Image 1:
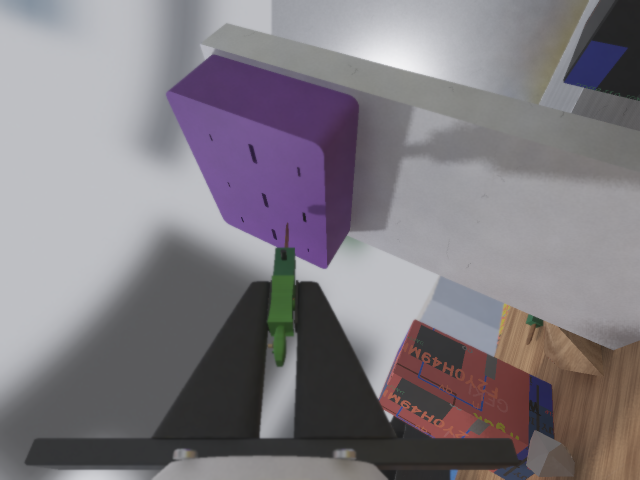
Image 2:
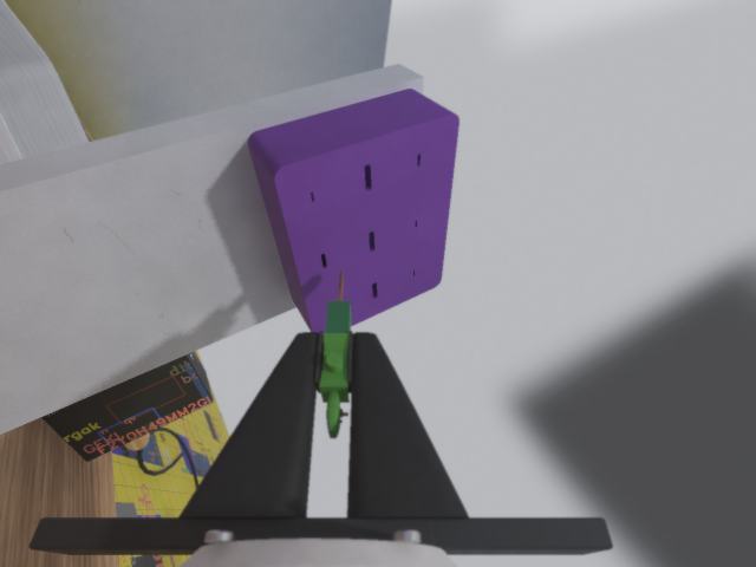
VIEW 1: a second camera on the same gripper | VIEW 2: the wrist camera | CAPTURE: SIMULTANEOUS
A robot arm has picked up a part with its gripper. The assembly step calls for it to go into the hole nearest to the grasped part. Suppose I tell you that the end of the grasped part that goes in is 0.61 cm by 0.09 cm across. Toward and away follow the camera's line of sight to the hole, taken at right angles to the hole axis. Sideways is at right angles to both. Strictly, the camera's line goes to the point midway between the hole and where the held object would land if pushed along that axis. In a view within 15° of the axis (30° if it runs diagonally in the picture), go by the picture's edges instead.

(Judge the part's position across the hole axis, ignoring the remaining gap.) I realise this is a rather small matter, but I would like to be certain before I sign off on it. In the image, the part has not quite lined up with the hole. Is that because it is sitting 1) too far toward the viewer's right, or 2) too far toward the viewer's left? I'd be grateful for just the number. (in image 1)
2
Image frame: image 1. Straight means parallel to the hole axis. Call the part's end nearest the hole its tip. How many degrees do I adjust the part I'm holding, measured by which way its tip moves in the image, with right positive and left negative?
24°
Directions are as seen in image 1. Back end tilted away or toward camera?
toward
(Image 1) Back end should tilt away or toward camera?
away
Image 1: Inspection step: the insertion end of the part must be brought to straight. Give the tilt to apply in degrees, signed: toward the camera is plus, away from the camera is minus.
19°
